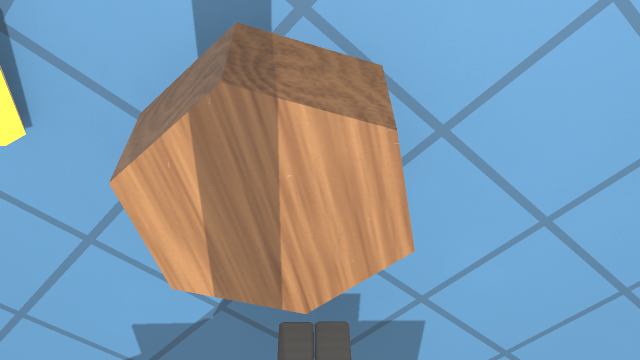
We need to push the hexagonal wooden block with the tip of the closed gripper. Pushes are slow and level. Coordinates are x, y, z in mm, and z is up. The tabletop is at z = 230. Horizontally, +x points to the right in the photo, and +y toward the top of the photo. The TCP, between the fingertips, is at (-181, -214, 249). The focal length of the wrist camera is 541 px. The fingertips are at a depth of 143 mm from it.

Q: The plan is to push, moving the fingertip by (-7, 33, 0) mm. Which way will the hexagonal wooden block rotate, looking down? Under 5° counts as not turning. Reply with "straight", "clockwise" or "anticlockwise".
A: straight
